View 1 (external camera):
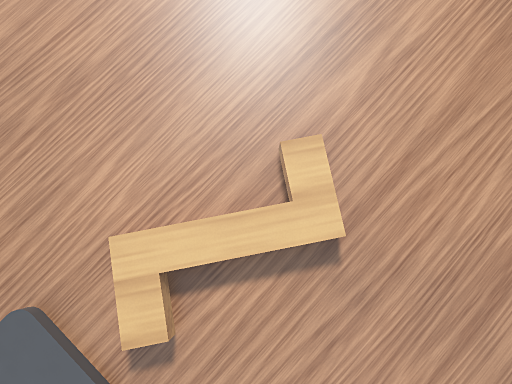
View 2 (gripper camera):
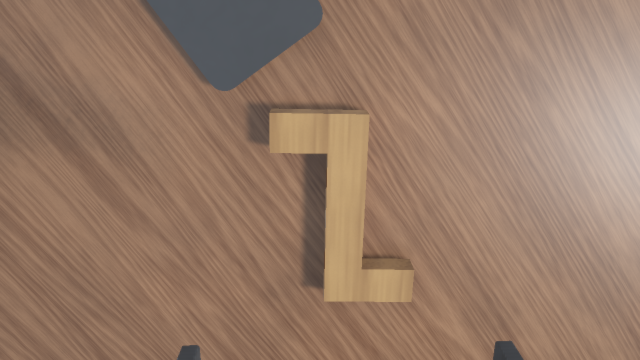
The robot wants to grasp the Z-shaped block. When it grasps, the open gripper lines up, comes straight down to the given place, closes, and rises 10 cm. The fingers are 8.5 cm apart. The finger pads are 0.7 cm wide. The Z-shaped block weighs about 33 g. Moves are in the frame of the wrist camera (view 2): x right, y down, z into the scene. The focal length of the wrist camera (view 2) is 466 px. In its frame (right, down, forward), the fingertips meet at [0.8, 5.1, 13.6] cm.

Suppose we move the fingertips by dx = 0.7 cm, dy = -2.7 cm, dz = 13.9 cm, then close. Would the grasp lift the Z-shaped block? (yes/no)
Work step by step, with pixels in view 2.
Open fingertips: [272, 222] and [417, 221]
Their height above the table: 0.8 cm
Way in: clear.
The fingers overlap it by 0.6 cm from their tips.
Width at the pads: 2.1 cm
Once gripped, the pads press on it head-on.
Weight: about 33 g
Center of mass: [344, 209], 0.8 cm horizontally from the middle of where it's gripped
The pads can hold that.
Answer: yes

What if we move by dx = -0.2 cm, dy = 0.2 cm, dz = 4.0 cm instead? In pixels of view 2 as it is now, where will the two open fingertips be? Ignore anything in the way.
[224, 323] and [449, 320]

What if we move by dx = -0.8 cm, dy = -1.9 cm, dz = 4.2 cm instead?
[209, 267] and [431, 264]

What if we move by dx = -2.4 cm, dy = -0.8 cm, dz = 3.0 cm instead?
[154, 305] and [394, 302]

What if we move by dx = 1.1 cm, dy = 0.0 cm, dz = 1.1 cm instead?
[245, 345] and [515, 341]
